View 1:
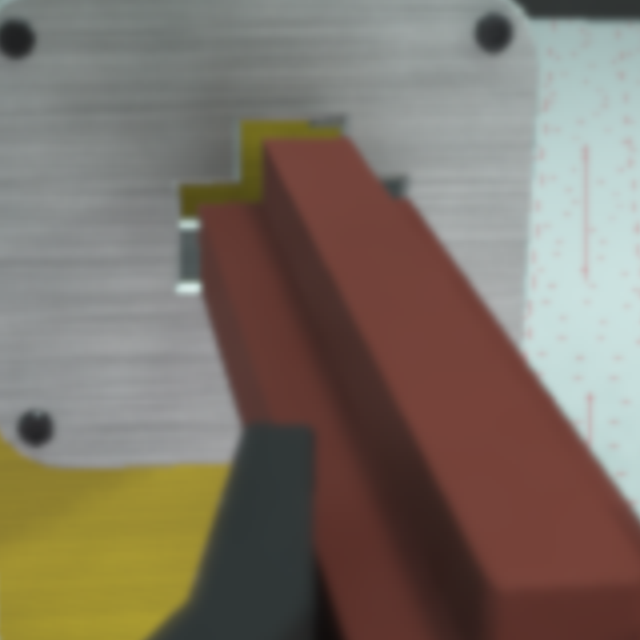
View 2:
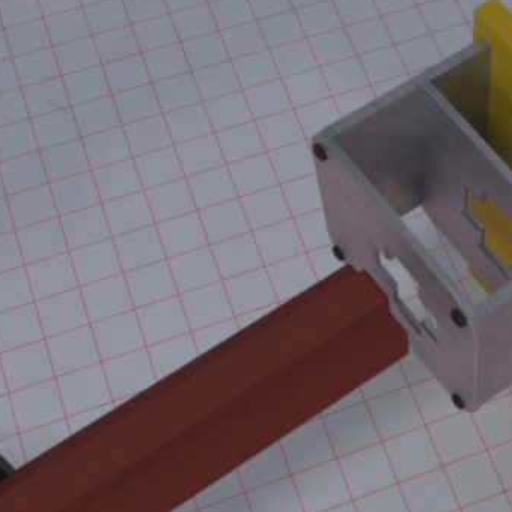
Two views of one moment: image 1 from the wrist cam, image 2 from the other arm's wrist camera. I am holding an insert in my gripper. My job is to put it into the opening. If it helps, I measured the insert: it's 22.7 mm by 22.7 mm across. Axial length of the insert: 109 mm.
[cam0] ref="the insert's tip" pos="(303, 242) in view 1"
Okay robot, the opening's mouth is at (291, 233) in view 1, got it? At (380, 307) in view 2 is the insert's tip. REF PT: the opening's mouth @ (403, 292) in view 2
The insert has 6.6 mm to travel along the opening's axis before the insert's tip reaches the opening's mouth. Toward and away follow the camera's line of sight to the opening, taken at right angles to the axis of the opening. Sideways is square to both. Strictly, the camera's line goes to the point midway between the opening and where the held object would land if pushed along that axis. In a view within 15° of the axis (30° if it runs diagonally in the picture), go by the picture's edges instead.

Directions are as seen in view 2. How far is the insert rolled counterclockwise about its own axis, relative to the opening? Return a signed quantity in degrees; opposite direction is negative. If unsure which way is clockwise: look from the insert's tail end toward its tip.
0
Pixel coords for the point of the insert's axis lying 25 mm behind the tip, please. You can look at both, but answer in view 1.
(338, 312)
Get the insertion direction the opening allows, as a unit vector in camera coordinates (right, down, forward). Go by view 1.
[-0.13, -0.44, 0.89]
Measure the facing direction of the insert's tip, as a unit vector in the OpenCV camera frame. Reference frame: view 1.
[-0.14, -0.43, 0.89]
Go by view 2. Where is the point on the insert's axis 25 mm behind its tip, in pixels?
(286, 367)
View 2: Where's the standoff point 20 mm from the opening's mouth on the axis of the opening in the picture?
(329, 339)
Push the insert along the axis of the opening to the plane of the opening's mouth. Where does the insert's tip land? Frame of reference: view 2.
(404, 292)
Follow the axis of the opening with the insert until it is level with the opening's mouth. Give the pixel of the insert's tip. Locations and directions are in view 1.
(295, 225)
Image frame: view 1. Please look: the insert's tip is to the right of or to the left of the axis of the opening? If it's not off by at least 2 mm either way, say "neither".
neither
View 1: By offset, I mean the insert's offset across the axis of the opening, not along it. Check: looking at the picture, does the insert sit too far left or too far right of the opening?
Too far right
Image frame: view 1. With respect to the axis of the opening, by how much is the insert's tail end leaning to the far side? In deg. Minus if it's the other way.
0
